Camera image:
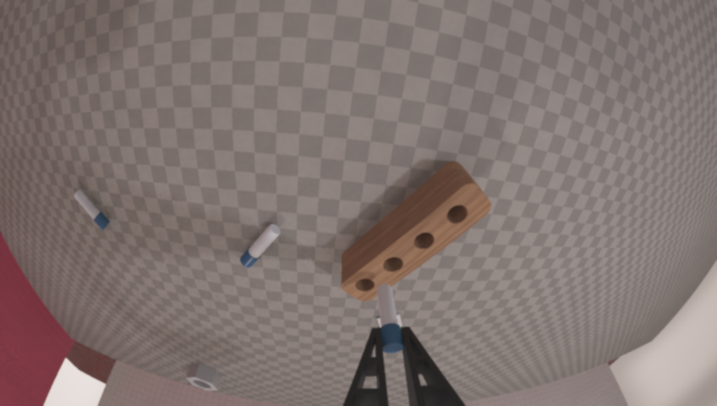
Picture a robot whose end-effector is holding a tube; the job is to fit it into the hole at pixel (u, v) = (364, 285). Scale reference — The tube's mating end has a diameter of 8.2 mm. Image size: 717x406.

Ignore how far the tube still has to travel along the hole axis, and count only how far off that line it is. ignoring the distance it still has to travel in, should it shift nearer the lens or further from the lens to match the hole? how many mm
further from the lens, 7.8 mm
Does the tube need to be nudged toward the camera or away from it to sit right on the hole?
Away from it
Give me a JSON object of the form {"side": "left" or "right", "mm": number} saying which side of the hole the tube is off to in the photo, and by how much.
{"side": "right", "mm": 10.7}
